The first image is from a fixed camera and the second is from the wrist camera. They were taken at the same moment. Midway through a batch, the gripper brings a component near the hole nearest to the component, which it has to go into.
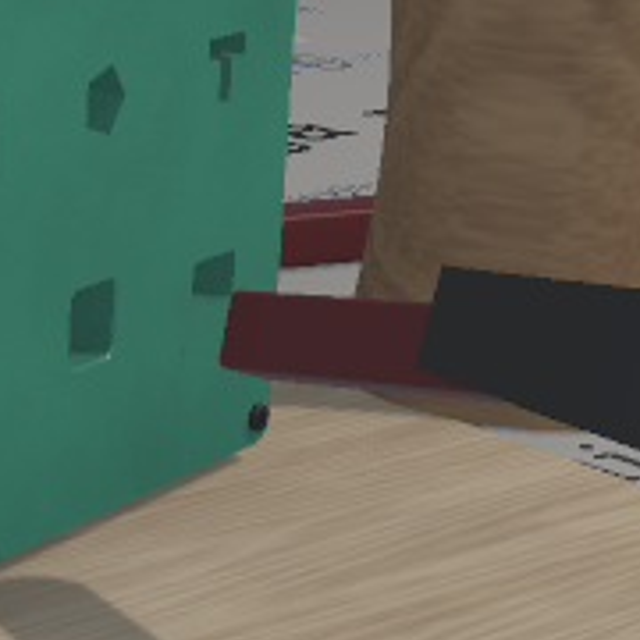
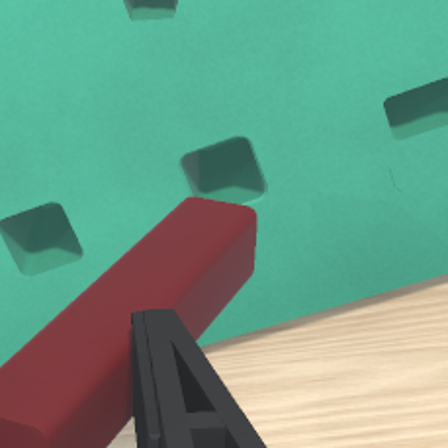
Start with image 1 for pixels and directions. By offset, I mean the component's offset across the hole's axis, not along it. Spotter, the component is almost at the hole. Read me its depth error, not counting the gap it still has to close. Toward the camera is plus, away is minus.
+1.6 mm
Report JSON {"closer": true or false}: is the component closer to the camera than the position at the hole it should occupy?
{"closer": true}
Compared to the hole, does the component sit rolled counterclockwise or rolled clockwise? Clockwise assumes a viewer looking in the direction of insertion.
Clockwise
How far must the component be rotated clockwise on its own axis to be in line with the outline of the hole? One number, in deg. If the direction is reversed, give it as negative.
-21
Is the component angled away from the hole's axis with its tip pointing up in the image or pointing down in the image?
Down
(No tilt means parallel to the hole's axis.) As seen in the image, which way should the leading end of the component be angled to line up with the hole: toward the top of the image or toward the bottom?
top
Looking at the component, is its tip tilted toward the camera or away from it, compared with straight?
away
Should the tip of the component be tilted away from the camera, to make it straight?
No
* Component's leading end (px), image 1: [255, 335]
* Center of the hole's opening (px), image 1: [93, 324]
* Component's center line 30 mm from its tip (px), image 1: [375, 345]
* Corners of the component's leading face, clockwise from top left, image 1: [232, 287], [293, 304], [278, 382], [217, 367]
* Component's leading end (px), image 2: [217, 237]
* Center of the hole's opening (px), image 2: [223, 177]
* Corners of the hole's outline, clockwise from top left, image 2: [177, 159], [246, 135], [268, 195], [201, 218]
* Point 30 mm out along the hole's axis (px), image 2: [227, 253]
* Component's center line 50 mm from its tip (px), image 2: [83, 377]
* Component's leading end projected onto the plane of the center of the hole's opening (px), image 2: [214, 157]
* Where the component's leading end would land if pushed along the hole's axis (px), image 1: [94, 299]
